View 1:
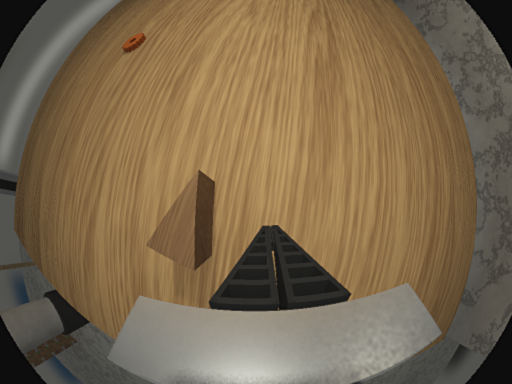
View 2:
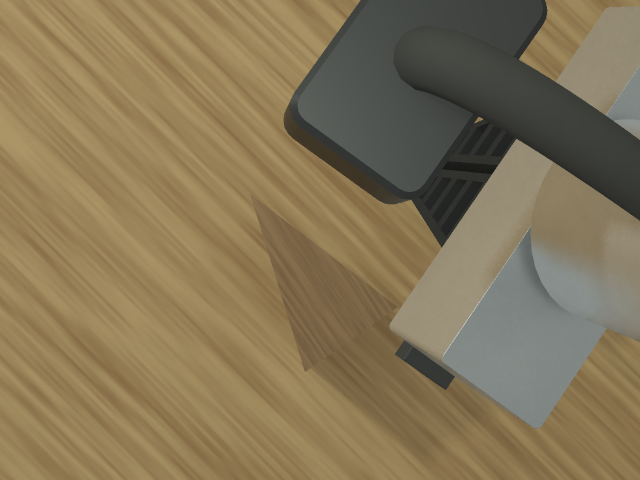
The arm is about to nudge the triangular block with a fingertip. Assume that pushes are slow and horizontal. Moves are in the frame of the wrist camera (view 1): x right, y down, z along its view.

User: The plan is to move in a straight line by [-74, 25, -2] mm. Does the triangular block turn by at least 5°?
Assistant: Yes.

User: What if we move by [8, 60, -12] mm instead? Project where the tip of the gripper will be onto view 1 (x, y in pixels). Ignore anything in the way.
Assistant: [278, 301]
